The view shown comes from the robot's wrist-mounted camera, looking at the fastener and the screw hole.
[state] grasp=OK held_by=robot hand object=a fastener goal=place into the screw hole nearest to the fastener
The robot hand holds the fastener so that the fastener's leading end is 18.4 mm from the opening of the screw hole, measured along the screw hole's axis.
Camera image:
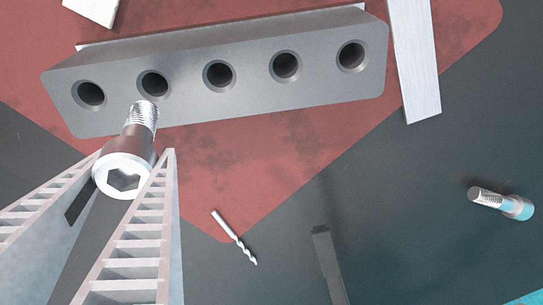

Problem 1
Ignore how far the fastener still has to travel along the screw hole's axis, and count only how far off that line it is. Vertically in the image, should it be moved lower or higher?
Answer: Higher
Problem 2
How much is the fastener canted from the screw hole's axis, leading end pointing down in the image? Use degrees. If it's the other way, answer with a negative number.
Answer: 0
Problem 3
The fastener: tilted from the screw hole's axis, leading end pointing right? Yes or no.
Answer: no
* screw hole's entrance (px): (153, 86)
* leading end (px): (145, 111)
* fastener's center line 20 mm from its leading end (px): (138, 133)
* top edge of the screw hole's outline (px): (151, 73)
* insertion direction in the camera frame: [-0.05, -0.57, 0.82]
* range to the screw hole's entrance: 16.3 cm
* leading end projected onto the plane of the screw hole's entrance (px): (156, 95)
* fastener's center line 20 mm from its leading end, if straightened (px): (130, 134)
